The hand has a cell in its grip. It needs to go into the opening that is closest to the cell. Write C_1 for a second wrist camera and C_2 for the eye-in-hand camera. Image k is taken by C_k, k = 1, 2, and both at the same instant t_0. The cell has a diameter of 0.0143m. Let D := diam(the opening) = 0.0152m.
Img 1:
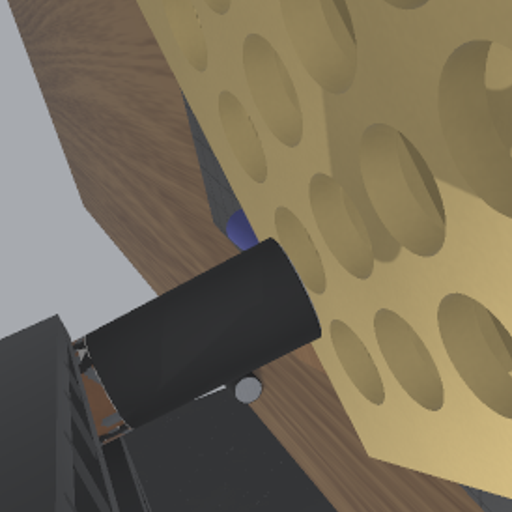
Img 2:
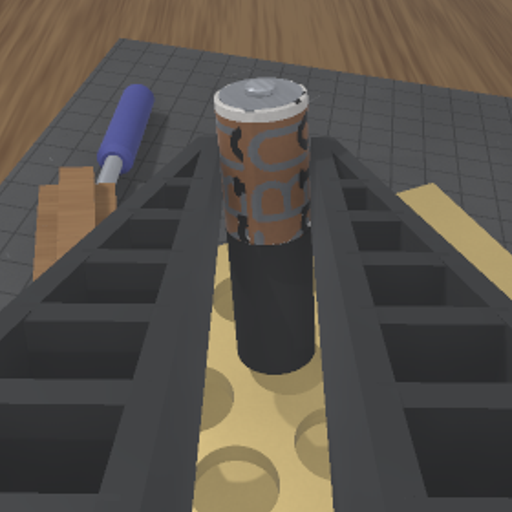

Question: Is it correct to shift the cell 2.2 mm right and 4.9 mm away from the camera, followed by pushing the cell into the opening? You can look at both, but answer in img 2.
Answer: Not yet. Tilt the cell's back end 4 degrees right and 9 degrees toward the camera, pivoting on its leading end. Then make that move, and slide it straight in.
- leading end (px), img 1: (297, 286)
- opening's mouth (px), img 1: (340, 227)
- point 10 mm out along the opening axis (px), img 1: (271, 263)
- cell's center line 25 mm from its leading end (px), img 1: (123, 375)
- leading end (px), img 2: (276, 349)
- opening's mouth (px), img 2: (287, 363)
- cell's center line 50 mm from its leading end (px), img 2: (260, 92)
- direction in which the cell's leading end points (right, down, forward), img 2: [0.06, 0.89, 0.46]
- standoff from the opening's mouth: 9.3 mm
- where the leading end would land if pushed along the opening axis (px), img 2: (275, 382)
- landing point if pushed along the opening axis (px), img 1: (363, 251)

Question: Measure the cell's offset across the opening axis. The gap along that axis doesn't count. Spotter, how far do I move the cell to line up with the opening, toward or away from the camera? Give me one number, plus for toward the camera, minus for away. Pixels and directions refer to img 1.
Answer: -3.3 mm

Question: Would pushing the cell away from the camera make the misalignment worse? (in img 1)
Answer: No
